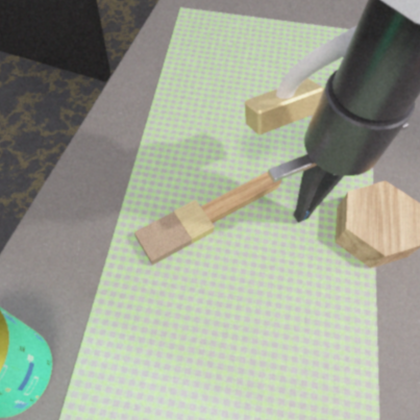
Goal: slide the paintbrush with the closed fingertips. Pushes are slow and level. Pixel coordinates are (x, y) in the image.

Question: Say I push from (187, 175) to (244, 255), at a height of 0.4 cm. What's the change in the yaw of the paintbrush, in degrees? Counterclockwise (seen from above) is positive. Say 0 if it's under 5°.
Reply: -45
